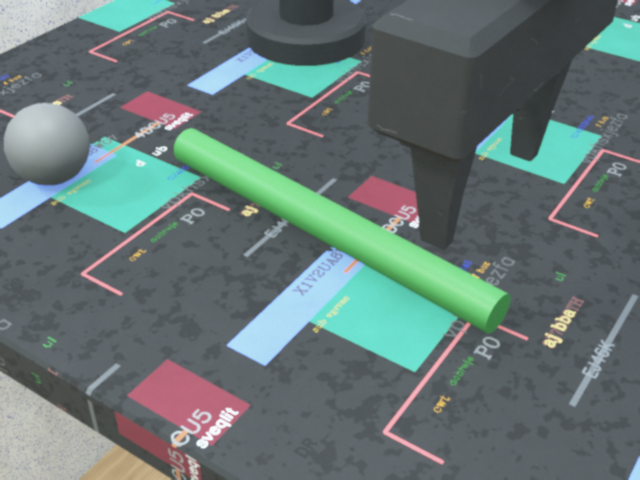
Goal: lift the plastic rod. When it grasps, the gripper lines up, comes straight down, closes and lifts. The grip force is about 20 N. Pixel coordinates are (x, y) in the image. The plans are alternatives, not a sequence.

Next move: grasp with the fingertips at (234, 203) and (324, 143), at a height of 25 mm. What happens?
The fingers miss it, and close on air.

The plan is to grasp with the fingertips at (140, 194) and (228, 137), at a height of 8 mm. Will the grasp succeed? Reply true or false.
true

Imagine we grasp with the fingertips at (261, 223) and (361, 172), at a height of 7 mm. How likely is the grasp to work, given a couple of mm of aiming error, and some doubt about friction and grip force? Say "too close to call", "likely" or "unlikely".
likely
